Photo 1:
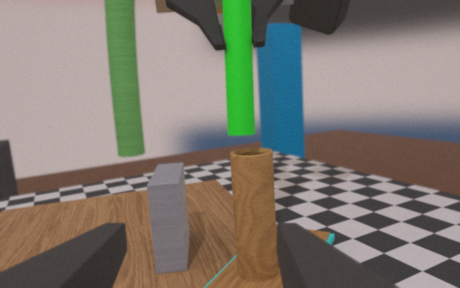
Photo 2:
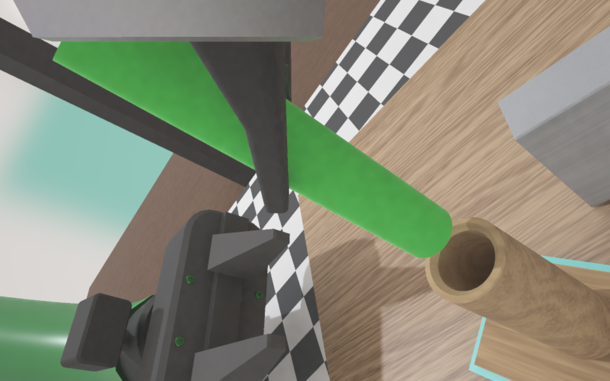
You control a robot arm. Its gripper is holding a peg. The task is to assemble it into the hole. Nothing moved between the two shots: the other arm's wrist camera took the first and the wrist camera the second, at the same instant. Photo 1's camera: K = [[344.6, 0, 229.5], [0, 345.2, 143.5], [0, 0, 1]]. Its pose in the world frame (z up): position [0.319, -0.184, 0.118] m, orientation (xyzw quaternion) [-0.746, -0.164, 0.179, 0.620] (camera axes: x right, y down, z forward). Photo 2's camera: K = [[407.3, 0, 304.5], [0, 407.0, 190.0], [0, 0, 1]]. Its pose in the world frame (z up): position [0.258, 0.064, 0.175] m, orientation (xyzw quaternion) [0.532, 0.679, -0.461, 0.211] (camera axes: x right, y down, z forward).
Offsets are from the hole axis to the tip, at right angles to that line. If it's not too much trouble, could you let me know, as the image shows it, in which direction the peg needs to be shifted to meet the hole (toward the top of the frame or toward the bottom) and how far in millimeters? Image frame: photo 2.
Toward the bottom of the frame, 1.8 mm

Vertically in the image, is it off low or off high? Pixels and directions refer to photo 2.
High

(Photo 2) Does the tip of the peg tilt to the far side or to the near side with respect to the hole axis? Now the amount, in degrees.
Far side, 4°

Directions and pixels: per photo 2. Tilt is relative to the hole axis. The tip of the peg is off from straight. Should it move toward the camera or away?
toward

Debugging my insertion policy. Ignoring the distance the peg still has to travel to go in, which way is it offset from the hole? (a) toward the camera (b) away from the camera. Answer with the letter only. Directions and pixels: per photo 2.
b

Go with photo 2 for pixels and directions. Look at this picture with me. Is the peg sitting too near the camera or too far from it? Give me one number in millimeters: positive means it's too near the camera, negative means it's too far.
-5.3 mm
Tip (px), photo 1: [241, 134]
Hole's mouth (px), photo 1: [251, 151]
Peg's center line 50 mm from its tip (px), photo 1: [238, 42]
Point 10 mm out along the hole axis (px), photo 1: [250, 134]
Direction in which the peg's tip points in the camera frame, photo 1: [0.04, 0.99, 0.10]
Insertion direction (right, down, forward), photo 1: [0.06, 0.98, 0.17]
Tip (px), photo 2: [426, 231]
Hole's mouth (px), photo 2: [461, 258]
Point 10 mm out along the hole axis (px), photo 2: [438, 245]
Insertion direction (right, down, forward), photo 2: [0.78, 0.40, 0.49]
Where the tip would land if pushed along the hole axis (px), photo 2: [450, 244]
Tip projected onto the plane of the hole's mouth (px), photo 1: [242, 153]

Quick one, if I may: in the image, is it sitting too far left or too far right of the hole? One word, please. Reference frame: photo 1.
left

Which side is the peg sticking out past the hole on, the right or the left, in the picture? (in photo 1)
left
